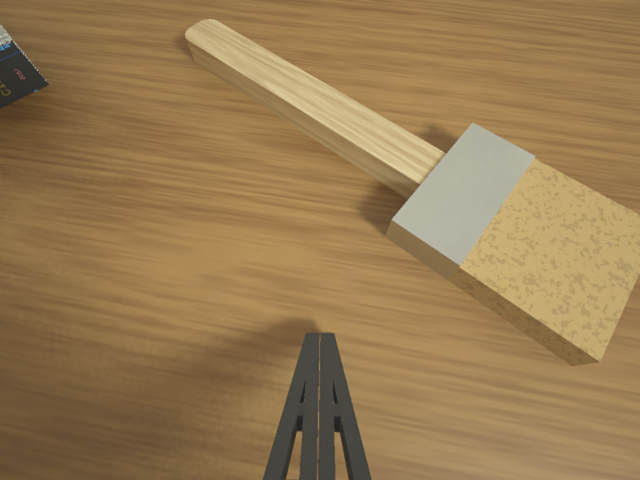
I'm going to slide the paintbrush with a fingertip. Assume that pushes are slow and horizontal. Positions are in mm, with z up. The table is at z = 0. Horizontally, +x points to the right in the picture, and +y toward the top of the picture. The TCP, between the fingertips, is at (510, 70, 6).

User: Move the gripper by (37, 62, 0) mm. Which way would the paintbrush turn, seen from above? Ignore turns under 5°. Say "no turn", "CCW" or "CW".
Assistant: no turn

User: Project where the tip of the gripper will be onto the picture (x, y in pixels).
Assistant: (417, 174)

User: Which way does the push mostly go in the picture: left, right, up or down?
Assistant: up

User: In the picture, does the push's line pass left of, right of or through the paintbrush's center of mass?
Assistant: Through it

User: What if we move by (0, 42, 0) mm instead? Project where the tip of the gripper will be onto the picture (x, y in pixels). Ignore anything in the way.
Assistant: (319, 217)

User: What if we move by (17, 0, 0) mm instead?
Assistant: (375, 338)
